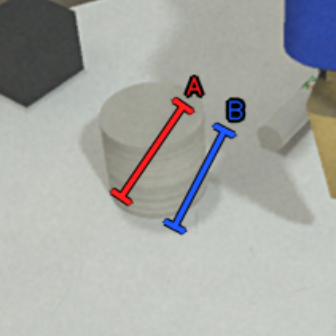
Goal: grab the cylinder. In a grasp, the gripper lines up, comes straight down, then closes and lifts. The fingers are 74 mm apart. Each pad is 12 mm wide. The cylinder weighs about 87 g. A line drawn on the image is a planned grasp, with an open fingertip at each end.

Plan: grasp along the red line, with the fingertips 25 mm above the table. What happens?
It's held firmly, and lifts cleanly.
